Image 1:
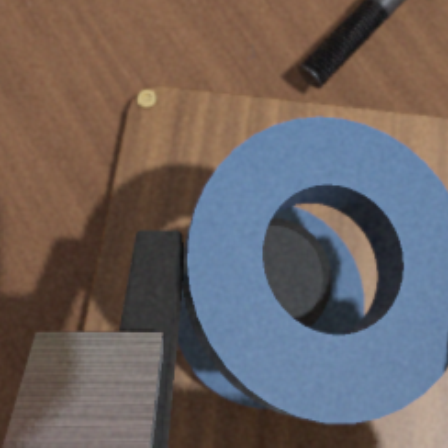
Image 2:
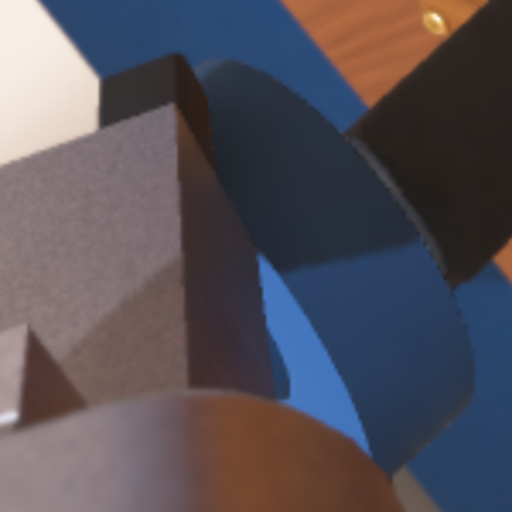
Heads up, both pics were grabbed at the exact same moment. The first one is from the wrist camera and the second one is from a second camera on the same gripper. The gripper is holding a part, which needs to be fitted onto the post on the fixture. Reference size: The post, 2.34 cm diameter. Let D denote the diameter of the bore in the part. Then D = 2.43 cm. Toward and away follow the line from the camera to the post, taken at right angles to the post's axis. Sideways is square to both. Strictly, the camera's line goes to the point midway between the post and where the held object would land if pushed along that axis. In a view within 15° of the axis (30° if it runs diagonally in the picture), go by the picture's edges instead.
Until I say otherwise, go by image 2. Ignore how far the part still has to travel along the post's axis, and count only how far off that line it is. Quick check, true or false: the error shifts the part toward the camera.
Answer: True
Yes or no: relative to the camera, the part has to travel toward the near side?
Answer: No
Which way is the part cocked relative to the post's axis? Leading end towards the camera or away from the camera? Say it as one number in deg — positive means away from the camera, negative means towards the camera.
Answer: 6.0
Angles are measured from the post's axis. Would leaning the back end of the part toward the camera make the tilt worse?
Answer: Yes
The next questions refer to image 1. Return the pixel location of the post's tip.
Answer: (273, 275)
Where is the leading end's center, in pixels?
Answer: (313, 269)
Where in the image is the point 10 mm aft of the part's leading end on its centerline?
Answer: (326, 260)
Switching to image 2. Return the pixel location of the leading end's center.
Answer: (316, 234)
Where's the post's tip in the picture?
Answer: (389, 219)
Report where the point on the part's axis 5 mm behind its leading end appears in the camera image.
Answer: (285, 257)
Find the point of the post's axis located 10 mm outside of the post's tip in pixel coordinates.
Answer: (334, 273)
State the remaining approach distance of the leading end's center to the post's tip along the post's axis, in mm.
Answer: 9.7 mm
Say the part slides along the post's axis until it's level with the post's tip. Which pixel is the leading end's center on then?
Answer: (371, 181)
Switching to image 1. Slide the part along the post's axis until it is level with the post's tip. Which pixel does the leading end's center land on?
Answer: (309, 276)
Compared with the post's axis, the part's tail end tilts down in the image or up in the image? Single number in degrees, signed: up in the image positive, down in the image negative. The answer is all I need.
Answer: 0.0
